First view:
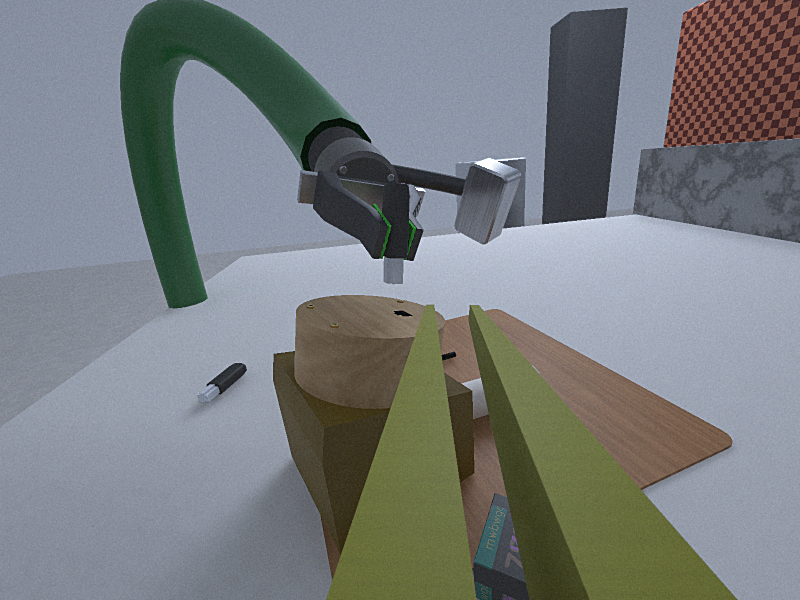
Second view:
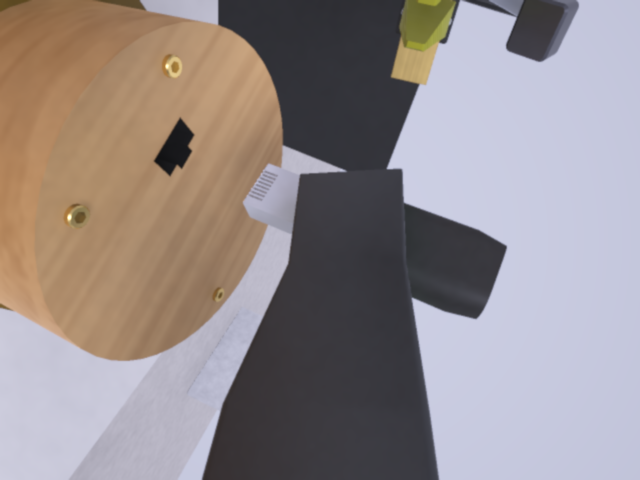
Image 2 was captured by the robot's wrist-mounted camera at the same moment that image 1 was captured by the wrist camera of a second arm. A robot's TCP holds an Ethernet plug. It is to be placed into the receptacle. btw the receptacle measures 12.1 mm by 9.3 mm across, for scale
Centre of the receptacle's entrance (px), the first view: [403, 313]
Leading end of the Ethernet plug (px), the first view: [393, 282]
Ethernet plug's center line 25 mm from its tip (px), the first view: [394, 239]
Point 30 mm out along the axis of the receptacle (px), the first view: [407, 264]
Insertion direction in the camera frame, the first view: [-0.09, 0.97, 0.24]
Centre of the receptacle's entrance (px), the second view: [175, 147]
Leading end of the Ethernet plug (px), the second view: [258, 190]
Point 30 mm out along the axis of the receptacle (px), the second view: [287, 183]
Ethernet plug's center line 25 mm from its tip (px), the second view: [355, 228]
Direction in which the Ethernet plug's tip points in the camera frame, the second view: [-0.89, -0.37, 0.28]
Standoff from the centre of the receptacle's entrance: 20 mm
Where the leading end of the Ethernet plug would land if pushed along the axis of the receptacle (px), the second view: [192, 167]
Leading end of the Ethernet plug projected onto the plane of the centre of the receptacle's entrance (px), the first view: [390, 314]
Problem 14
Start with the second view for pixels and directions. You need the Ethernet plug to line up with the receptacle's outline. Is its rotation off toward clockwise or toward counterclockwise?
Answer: It's off toward clockwise.
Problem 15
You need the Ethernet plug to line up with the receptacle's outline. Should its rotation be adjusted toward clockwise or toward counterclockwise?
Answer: It should be adjusted toward counterclockwise.
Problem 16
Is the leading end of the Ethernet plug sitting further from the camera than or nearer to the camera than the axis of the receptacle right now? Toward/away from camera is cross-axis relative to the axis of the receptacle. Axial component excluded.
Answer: Further
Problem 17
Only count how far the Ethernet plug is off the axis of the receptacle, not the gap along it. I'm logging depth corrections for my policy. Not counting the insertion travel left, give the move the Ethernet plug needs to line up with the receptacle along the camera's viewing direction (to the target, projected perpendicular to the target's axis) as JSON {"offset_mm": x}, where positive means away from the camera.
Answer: {"offset_mm": -8}
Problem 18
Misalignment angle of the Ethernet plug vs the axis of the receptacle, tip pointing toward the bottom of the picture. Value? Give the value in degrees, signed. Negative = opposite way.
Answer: -3
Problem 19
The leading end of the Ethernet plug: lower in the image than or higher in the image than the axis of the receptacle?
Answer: Lower
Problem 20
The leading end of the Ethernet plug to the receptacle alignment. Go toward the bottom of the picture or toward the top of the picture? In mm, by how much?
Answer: 3 mm up
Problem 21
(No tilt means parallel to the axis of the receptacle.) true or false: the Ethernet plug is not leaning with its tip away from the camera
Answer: true
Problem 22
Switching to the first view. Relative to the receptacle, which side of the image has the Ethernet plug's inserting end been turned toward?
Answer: Right
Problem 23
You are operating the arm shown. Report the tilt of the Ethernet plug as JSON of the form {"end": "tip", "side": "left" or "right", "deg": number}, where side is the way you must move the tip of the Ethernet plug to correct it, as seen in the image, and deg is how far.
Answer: {"end": "tip", "side": "left", "deg": 4}
